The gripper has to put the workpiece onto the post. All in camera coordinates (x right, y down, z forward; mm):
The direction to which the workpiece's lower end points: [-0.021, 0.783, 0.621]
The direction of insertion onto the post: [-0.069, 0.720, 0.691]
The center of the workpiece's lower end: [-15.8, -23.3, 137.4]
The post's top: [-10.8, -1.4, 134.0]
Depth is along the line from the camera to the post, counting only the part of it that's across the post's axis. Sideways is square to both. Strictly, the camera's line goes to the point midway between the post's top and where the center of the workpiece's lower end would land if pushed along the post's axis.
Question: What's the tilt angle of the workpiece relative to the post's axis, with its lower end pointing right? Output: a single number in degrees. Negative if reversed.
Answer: 2
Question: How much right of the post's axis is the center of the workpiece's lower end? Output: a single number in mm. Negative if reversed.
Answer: -5
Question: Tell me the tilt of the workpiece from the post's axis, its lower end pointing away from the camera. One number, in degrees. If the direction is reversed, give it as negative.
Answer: -6
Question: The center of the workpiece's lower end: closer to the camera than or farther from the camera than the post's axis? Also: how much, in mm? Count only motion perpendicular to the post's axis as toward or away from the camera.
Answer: Farther, 18 mm
